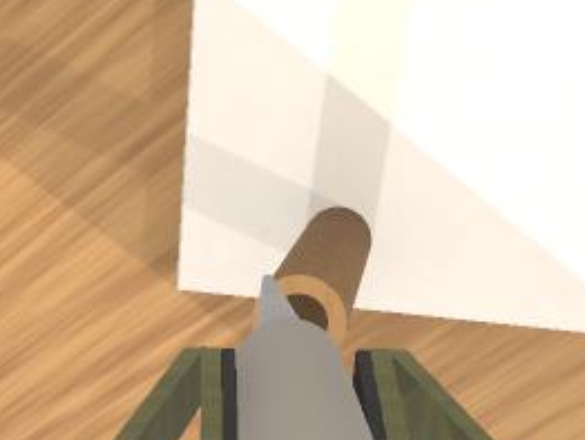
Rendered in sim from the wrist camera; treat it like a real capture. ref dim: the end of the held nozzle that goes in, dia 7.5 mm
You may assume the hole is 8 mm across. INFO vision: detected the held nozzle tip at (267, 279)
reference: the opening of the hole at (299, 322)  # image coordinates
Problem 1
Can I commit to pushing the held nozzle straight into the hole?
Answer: Not yet. Tilt the held nozzle's tail end 10° left, pivoting on its leading end. Move the held nozzle 4.1 mm right and 6.1 mm down in the image. Then push it straight in.
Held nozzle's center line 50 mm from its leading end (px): (294, 400)
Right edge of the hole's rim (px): (328, 323)
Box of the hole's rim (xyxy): [270, 293, 328, 350]
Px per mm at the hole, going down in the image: 7.2
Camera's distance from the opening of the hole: 16.0 cm
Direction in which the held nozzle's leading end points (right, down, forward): [-0.01, -0.35, 0.94]
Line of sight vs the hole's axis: 14°
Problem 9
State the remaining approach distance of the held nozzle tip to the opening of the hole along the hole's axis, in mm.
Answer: Can't tell exactly from nearly end-on: roughly 0 to 6 mm. A side view would help.
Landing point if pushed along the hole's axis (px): (269, 277)
